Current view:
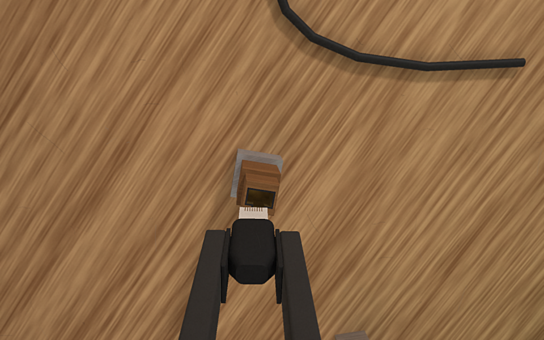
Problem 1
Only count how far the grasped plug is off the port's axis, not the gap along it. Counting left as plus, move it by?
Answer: -4 mm

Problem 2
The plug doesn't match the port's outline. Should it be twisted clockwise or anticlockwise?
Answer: clockwise

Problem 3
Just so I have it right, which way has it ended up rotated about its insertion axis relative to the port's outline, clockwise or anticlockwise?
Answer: Anticlockwise

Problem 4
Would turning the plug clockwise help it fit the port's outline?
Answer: Yes.

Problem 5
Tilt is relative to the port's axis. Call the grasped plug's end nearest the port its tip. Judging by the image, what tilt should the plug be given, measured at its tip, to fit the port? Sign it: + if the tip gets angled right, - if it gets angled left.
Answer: -4°

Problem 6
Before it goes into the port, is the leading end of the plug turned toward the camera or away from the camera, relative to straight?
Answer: toward

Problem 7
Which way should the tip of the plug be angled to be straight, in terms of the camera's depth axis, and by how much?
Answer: Away from the camera, 7°

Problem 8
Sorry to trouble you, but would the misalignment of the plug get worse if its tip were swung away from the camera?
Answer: No
